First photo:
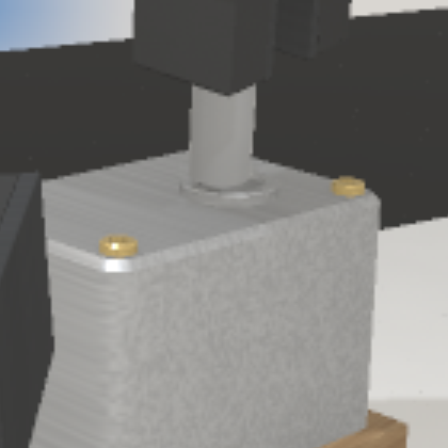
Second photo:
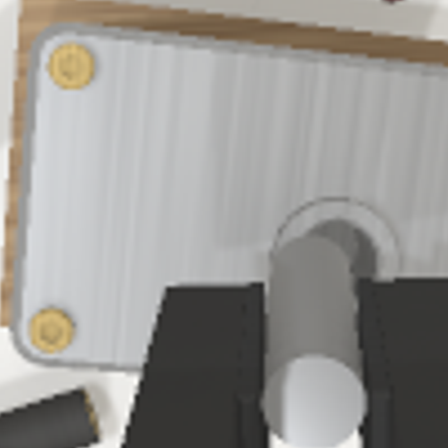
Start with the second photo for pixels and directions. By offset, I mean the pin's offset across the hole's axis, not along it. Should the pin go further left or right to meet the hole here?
right
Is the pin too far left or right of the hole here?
left
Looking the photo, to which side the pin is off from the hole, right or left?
Left
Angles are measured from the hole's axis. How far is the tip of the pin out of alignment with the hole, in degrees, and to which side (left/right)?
7 degrees, right
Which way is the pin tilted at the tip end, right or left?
Right
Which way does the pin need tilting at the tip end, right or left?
Left
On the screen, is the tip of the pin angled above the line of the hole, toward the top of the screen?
Yes
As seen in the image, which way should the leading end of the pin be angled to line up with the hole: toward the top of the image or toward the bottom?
bottom
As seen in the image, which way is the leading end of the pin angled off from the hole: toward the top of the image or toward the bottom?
top
